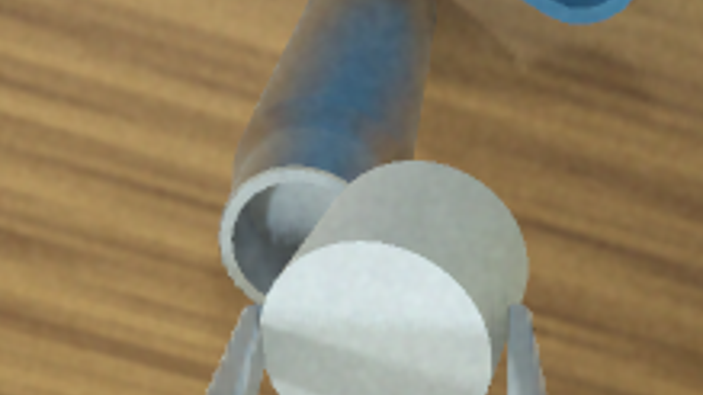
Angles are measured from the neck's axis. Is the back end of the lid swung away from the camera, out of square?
Yes

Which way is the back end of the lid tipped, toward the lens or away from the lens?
Away from the lens

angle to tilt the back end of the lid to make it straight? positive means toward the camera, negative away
+4°

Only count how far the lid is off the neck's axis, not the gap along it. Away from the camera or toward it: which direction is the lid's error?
Toward the camera.

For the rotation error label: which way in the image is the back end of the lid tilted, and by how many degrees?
Left, 9°

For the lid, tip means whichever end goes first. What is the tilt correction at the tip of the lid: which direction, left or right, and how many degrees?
Left, 9°

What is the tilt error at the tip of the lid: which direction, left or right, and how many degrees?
Right, 9°

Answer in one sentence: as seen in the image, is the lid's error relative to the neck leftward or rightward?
Its error is rightward.

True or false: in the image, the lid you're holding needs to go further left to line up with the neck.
True
